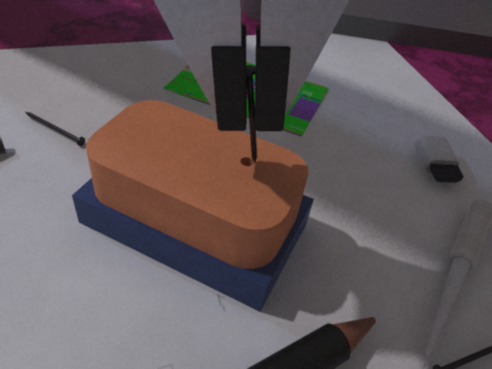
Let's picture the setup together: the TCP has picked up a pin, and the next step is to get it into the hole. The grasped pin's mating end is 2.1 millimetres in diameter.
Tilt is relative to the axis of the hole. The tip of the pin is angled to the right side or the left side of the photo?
It is angled to the right side.
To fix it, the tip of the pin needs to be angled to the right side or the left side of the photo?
It needs to be angled to the left side.
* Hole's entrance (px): [247, 161]
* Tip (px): [254, 163]
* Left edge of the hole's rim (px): [240, 160]
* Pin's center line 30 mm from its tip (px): [250, 94]
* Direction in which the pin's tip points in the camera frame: [0.06, 0.71, 0.71]
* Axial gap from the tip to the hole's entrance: 0.2 mm
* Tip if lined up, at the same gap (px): [247, 161]
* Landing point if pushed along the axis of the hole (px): [254, 163]
